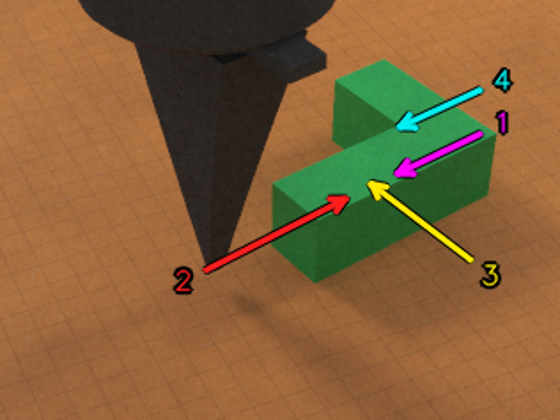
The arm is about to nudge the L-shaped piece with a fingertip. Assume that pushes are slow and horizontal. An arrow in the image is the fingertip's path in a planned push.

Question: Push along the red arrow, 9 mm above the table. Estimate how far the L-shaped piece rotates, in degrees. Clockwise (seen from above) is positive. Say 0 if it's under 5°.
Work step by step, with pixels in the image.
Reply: The push goes from [205, 270] to [345, 198].
In the image, it goes mostly right.
The center of mass is at [386, 167]. Projected to the push's height, it's at [384, 180].
The push's line passes through the center of mass.
Pushing right, through the center of mass, slides it with almost no turn.
Answer: 0
